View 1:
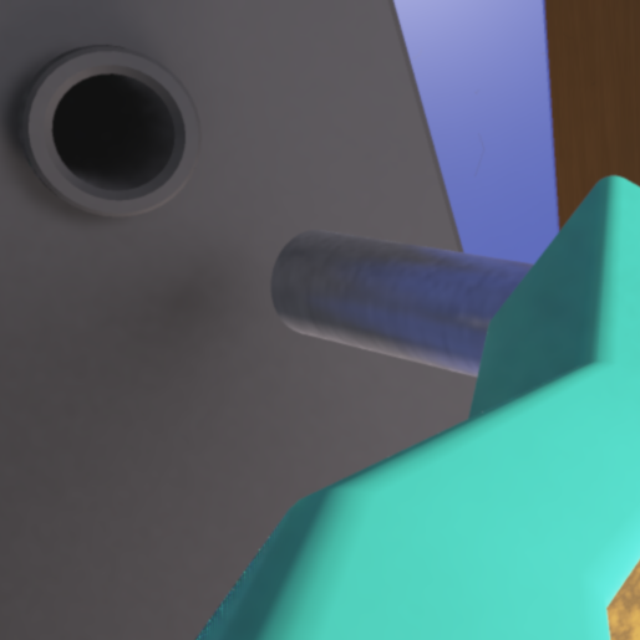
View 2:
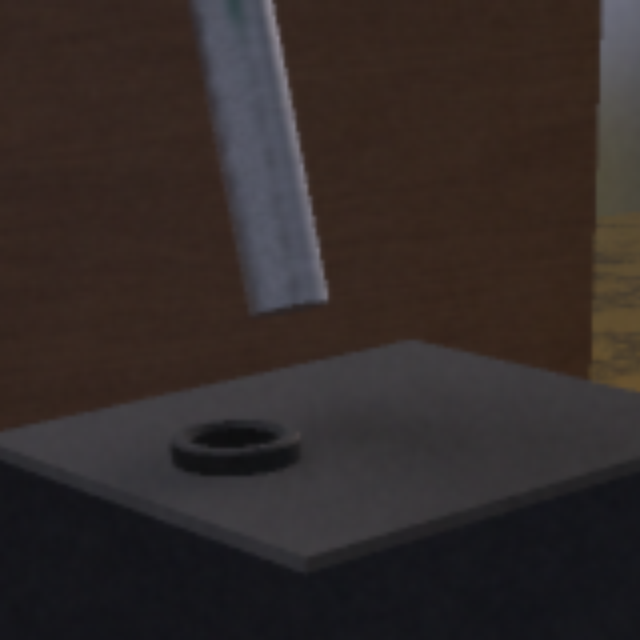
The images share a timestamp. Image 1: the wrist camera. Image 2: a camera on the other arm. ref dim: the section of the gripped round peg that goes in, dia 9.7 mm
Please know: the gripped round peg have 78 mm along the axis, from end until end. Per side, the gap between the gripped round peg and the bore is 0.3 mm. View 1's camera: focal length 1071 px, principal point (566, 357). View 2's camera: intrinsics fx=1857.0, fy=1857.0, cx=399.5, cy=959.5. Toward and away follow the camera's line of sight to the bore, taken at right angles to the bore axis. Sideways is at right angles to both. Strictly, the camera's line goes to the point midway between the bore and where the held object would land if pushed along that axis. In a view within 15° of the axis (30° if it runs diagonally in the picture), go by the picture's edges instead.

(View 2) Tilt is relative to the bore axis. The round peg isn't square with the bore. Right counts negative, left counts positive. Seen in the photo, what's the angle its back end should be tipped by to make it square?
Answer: -8.3°

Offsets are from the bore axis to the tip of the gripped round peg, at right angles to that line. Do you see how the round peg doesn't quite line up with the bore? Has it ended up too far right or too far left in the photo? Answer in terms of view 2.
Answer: It's ended up too far right.

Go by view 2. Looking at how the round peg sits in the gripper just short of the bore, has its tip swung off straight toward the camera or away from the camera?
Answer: Its tip has swung 17.3° toward the camera.

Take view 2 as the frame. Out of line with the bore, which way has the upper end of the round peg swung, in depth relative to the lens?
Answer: Away from the lens

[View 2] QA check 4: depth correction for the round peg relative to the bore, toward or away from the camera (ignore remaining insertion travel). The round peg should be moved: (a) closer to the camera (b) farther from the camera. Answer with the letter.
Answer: a

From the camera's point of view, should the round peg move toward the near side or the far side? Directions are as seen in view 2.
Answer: Toward the near side.

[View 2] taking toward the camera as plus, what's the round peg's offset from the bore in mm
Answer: -17.7 mm
